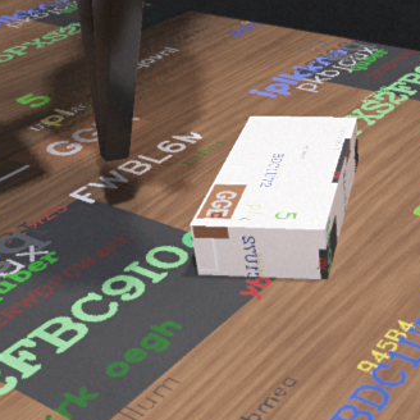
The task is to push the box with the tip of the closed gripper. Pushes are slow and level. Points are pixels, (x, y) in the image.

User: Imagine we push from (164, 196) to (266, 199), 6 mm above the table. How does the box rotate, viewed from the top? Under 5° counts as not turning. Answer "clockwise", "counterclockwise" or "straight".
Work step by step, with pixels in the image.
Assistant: In the image, it goes mostly right.
The center of mass is at (284, 188). Projected to the push's height, it's at (286, 200).
The push's line passes through the center of mass.
Pushing right, through the center of mass, slides it with almost no turn.
Answer: straight
